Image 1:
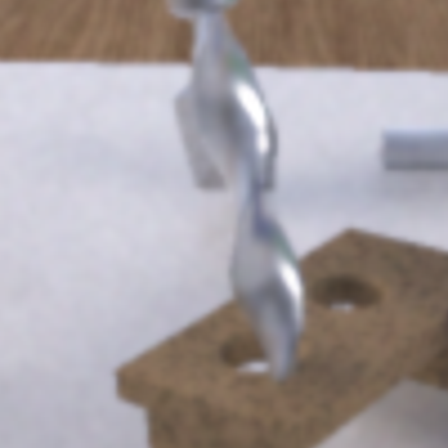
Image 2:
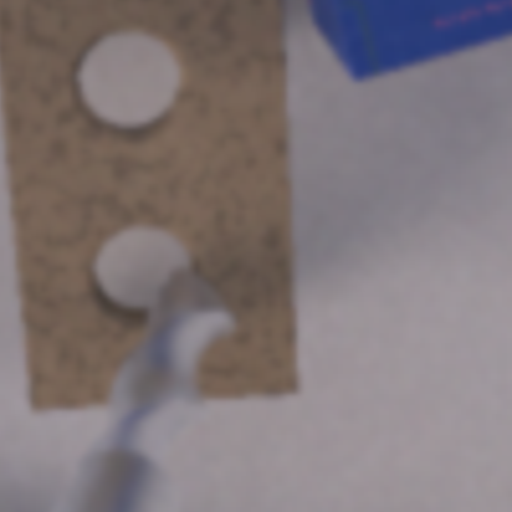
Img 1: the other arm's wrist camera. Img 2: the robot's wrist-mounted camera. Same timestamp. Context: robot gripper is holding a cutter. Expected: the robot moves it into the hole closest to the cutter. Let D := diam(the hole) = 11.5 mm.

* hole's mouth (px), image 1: (262, 349)
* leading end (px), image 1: (283, 365)
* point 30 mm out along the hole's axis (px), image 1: (251, 158)
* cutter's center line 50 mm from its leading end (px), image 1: (210, 26)
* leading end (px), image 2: (199, 301)
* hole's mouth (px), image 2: (143, 276)
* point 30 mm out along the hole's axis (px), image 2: (144, 361)
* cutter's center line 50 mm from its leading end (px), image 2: (128, 483)
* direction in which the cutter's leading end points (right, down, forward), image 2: [0.21, -0.37, 0.91]
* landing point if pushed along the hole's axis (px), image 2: (199, 299)
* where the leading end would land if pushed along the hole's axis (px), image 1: (283, 369)
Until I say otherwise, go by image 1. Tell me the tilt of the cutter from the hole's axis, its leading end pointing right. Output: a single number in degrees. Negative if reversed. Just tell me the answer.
8
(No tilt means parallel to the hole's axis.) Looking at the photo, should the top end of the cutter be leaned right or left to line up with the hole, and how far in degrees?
Right, 8°
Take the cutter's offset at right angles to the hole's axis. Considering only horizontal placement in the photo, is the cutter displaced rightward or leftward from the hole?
It's displaced rightward.
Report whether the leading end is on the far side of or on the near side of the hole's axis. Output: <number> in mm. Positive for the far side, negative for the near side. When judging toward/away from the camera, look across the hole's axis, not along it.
-6.5
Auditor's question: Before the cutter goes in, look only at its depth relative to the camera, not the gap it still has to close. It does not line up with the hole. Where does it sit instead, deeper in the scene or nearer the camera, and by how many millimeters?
Nearer the camera, 6.5 mm
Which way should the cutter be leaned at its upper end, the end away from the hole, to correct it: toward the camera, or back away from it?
Toward the camera
